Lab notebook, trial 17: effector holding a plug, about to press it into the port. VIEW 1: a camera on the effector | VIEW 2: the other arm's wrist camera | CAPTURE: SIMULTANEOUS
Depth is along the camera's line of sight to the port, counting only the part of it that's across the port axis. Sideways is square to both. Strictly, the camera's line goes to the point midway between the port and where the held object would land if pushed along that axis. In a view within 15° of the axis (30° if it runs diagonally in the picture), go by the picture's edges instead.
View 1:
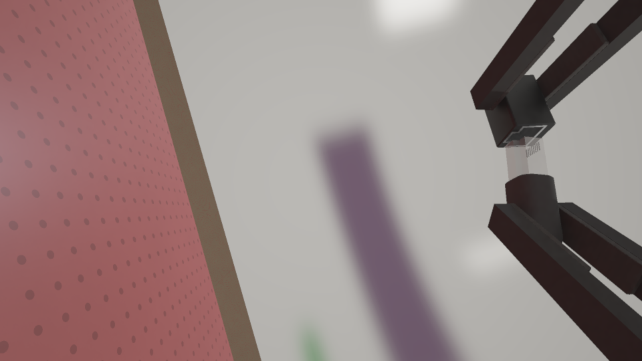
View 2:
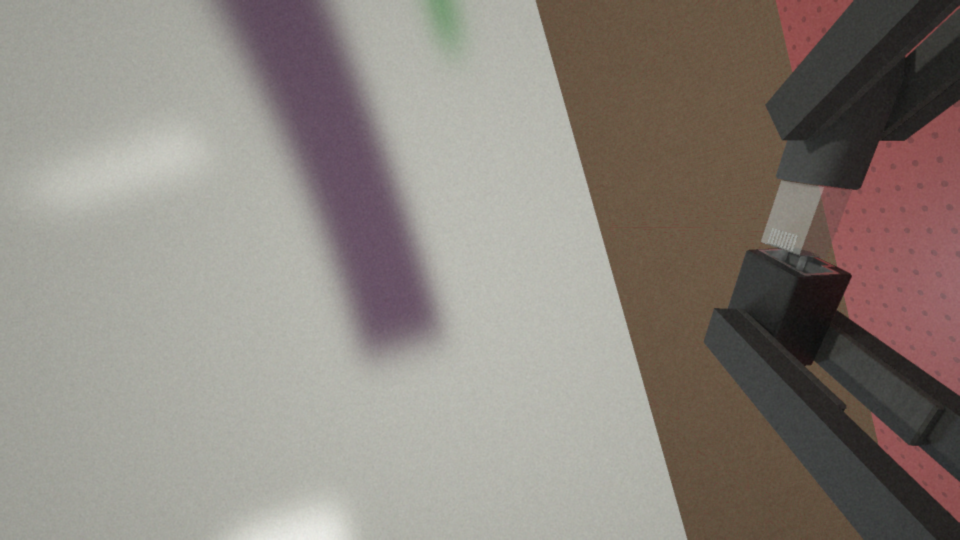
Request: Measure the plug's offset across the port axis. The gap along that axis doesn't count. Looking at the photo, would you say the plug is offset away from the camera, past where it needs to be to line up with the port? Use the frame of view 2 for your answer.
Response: Yes

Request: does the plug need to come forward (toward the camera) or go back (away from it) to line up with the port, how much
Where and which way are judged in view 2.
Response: forward, 1.4 mm

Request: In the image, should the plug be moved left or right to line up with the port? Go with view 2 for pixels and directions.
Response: Right

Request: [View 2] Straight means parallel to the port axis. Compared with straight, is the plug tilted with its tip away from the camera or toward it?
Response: It's tilted with its tip toward the camera.

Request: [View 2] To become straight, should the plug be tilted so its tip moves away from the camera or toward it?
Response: It should be tilted so its tip moves away from the camera.
